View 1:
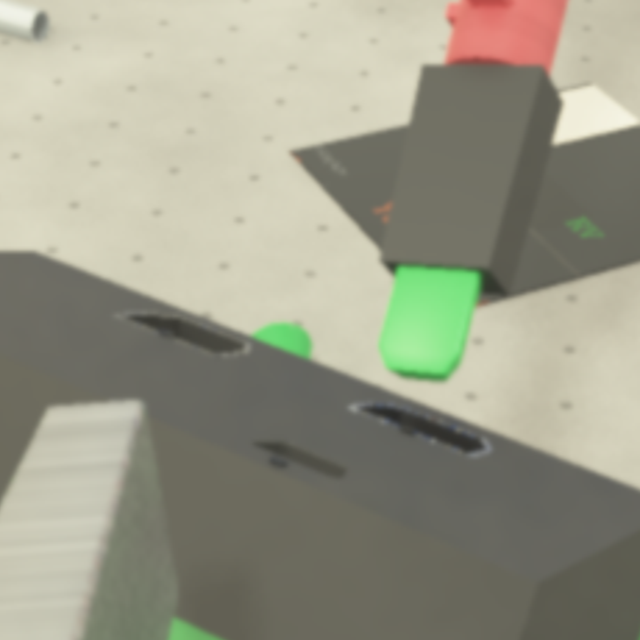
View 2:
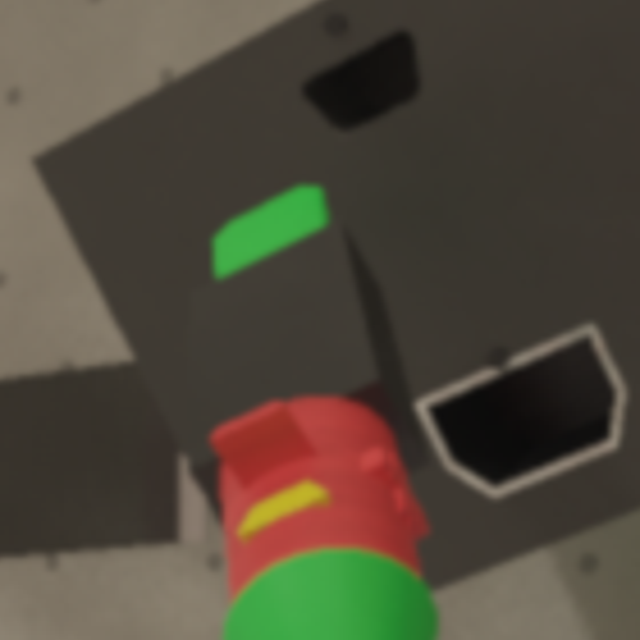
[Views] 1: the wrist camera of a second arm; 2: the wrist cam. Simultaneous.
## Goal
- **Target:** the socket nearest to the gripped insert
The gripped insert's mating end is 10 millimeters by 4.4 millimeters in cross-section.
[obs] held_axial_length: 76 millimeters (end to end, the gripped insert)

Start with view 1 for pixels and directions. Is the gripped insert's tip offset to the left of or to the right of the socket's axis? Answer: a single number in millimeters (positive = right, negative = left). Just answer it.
9.8
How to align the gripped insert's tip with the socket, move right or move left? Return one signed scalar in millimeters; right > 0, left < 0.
-9.8
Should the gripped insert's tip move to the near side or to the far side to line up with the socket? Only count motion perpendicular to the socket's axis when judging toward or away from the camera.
near side
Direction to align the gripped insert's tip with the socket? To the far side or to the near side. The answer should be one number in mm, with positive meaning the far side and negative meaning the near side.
-2.7
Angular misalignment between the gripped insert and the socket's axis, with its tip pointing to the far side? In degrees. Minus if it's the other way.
-30
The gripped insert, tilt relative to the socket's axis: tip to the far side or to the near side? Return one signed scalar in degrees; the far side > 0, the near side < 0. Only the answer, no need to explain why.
-30
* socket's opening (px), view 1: (304, 457)
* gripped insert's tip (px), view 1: (419, 375)
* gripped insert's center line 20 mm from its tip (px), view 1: (460, 212)
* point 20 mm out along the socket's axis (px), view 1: (351, 283)
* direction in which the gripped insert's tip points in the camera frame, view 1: [-0.23, 0.95, -0.23]
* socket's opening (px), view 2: (366, 86)
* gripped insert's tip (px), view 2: (275, 219)
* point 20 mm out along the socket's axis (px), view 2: (280, 122)
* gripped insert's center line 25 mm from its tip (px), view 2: (297, 380)
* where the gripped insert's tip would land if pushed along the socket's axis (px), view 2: (325, 193)
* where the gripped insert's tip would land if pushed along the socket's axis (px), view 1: (391, 474)
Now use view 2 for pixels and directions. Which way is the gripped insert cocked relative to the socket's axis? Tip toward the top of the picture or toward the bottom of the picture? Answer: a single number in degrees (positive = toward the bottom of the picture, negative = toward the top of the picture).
-26
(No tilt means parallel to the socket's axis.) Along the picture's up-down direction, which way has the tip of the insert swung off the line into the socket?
Upward
